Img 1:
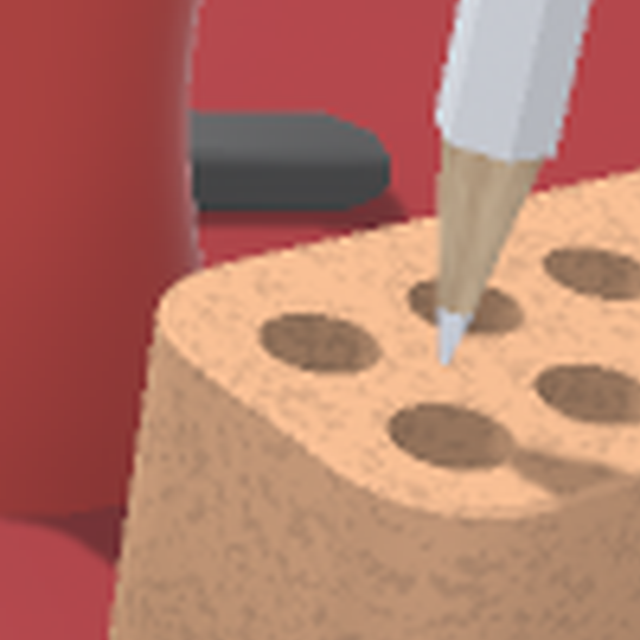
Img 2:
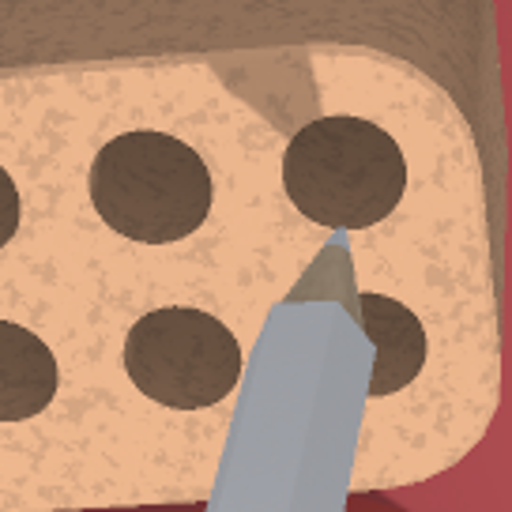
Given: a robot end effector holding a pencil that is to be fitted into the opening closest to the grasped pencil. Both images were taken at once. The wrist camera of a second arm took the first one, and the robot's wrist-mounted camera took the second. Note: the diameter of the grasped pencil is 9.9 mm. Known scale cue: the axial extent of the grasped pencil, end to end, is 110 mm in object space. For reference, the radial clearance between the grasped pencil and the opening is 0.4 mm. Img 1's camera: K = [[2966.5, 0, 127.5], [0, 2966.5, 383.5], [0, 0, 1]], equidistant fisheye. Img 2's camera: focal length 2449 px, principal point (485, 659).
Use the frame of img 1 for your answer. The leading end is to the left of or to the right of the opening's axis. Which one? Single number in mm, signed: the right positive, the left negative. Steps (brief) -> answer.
Leading end at (443, 361), opening at (451, 436)
Gap along the axis ≈ 5.4 mm
Pushed straight in, it lands at (431, 420)
Its miss has a component of 23.0 px to the left
Scale that way ≈ 12.45 px/mm
Offset = 23.0 / 12.45 = 1.8 mm
Answer: -1.8
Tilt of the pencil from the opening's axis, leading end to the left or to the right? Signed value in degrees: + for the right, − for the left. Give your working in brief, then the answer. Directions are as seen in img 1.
Leading end at (443, 361)
20 mm back along its center line: (495, 132)
If it were straight, that would be at (488, 134)
The difference has a component of 6.2 px to the right
At about 13.01 px/mm, that's 6.2 / 13.01 = 0.5 mm
Its rear end leans asin(0.5 / 20) = 1° that way, so its leading end points to the left
Answer: -1
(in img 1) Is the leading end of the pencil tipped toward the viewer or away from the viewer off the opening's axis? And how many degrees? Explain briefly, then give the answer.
If it were straight, the pencil would be seen about 63° from end-on
It's seen about 65° from end-on
Its rear end leans 65 - 63 = 2° away from the viewer, so its leading end points toward the viewer
Answer: 2 degrees toward
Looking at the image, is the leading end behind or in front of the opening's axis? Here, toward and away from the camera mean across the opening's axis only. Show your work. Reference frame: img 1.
Img 1: leading end at (443, 361), opening at (451, 436)
Img 2: leading end at (341, 232), opening at (344, 173)
Let g be the gap along the axis, d the offset away from img 1's camera, and s the offset to the right in img 1
s ≈ -1.8 mm
In img 1 it looks 5.7 mm out along the axis: 0.88 g + 0.48 d = 5.7
In img 2 it looks 0.5 mm across the axis (right is positive): -0.53 d - 0.85 s = 0.5
Solving: g = 5.4 mm, d = 1.9 mm
Answer: behind
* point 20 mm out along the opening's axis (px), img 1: (497, 213)
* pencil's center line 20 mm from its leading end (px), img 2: (312, 353)
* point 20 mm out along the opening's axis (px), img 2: (326, 285)
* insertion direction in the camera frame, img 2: [0.02, -0.60, 0.80]
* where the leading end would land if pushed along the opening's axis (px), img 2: (345, 202)
